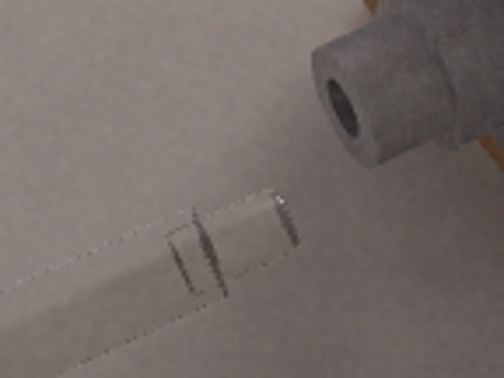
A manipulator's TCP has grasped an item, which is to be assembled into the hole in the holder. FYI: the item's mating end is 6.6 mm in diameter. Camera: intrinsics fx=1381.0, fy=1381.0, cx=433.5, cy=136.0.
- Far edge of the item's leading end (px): x=279, y=219
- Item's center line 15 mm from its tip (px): x=141, y=283
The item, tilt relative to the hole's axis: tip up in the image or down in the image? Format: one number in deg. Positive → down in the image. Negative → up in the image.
1
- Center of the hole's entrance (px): x=343, y=108
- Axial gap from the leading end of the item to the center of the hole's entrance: 12 mm
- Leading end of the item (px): x=285, y=218
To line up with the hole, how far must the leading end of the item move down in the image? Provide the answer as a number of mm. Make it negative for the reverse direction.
-7
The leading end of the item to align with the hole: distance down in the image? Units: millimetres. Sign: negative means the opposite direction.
-7
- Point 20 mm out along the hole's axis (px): x=167, y=189
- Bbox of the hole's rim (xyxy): [327, 78, 359, 138]
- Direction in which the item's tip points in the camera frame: [0.88, -0.39, 0.28]
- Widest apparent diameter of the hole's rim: 66 px
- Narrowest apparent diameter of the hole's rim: 18 px
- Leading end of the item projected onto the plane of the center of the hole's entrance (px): x=389, y=167
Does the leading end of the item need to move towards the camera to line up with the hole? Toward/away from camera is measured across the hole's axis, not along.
No
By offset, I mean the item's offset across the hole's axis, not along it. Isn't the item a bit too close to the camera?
Yes
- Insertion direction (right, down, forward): [0.85, -0.41, 0.32]
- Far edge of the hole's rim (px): x=335, y=113
